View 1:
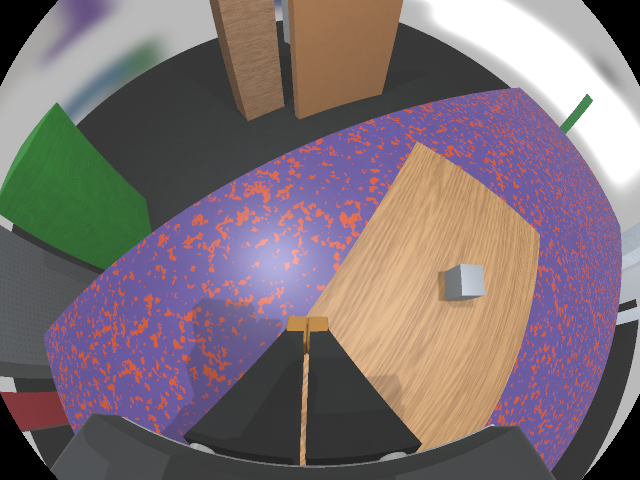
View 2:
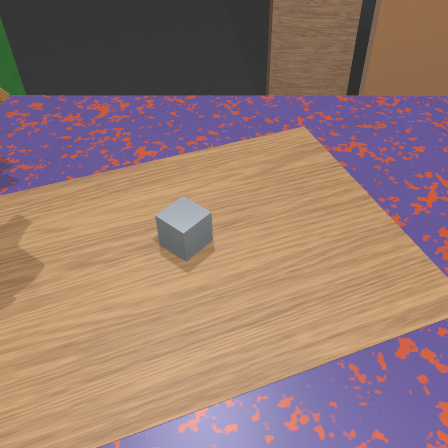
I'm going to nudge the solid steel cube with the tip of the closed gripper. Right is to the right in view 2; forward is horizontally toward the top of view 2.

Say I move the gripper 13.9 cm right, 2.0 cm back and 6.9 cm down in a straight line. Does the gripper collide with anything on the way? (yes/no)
no
